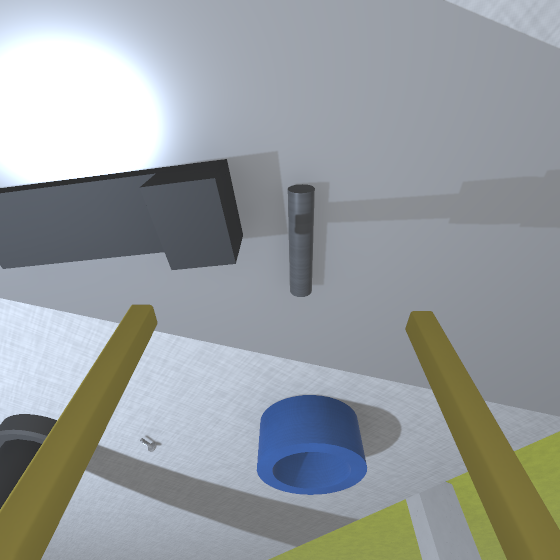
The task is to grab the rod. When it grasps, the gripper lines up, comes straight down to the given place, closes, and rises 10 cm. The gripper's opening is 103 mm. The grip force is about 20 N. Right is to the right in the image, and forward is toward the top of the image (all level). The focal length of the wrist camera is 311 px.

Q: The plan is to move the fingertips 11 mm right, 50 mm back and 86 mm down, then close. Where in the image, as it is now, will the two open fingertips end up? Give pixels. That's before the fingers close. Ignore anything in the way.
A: [226, 287] and [368, 290]

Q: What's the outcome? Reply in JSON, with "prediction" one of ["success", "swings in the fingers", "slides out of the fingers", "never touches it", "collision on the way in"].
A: {"prediction": "success"}
